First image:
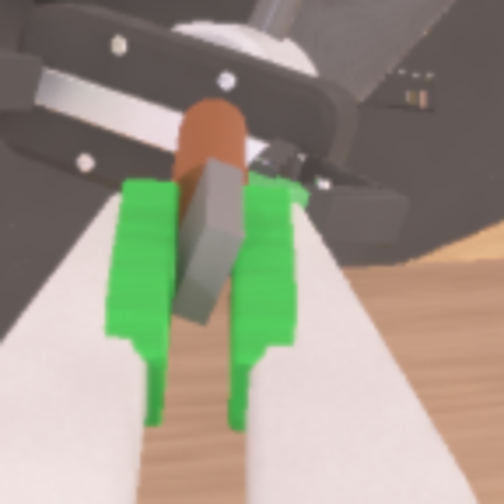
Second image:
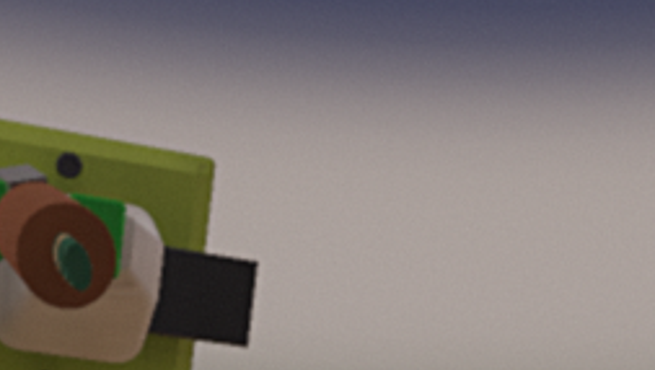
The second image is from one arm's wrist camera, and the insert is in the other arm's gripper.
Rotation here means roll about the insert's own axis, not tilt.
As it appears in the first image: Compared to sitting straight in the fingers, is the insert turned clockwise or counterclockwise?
clockwise
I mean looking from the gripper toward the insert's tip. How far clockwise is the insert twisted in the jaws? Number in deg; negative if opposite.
+18
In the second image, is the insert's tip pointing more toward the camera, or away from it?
toward
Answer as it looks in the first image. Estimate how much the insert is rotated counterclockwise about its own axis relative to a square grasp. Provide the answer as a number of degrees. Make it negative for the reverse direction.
-18
